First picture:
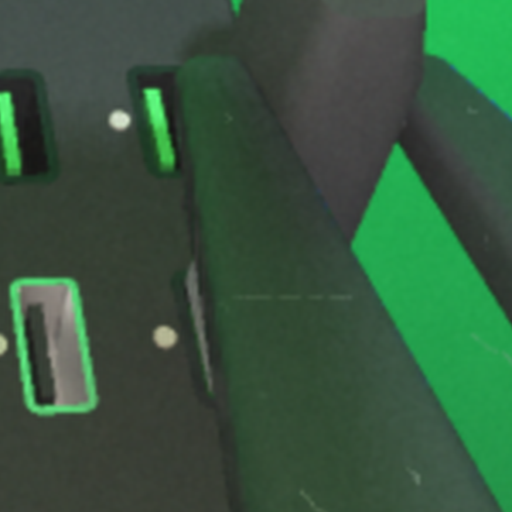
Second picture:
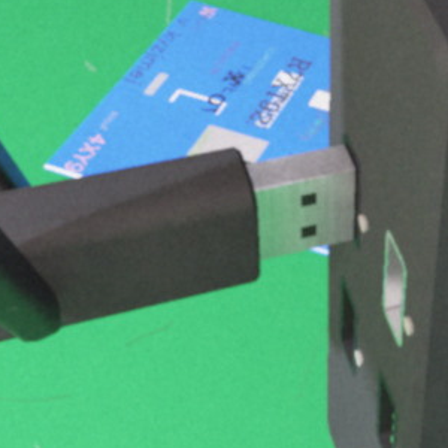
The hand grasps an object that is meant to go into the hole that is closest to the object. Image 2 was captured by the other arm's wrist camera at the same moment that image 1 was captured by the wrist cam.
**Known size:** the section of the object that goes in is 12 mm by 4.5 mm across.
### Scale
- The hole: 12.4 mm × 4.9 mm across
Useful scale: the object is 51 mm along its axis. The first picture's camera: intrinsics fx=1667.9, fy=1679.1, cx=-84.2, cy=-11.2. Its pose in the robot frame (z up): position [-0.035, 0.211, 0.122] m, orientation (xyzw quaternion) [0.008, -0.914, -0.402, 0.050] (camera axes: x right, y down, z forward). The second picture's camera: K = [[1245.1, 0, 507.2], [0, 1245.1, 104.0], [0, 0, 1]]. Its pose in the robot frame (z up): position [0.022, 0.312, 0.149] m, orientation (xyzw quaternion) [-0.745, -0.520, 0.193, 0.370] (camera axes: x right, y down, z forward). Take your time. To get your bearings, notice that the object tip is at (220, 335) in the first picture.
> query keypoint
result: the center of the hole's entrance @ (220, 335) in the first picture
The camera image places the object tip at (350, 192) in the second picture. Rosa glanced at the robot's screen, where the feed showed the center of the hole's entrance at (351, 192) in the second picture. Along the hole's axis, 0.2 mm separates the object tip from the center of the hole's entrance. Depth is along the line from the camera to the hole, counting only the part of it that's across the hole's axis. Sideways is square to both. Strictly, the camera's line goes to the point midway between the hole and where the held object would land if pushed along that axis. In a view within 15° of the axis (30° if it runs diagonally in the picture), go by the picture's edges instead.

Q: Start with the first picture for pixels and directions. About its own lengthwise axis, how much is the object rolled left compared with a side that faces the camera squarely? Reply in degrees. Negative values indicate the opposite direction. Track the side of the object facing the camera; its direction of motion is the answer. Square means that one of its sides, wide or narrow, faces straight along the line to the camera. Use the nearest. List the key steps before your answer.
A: Across its tip, its midline runs from (196, 336) to (244, 333)
Square to the camera, that would run from (197, 325) to (244, 344)
So it's rolled about 29° right
Answer: -29
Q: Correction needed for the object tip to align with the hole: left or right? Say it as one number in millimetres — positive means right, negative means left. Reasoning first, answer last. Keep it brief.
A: Tip at (220, 335), hole at (220, 335)
Gap along the axis ≈ 0.2 mm
Pushed straight in, it lands at (220, 335)
Its miss has a component of 0.0 px right
Scale that way ≈ 11.15 px/mm
Offset = 0.0 / 11.15 = 0.0 mm
Answer: 0.0
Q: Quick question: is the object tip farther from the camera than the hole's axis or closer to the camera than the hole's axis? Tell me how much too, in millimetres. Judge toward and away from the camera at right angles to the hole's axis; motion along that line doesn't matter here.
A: 0.0 mm
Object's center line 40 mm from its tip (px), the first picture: (322, 52)
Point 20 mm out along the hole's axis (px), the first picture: (265, 209)
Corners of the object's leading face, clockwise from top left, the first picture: (184, 280), (230, 278), (259, 392), (210, 395)
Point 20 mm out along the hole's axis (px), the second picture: (181, 229)
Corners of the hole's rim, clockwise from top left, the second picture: (346, 140), (358, 168), (356, 242), (344, 214)
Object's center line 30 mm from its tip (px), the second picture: (87, 248)
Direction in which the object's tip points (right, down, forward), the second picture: [0.92, -0.18, 0.35]
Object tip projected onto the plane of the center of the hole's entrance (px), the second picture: (351, 192)
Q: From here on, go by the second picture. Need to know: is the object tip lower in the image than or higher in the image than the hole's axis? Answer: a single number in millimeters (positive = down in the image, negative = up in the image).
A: 0.0
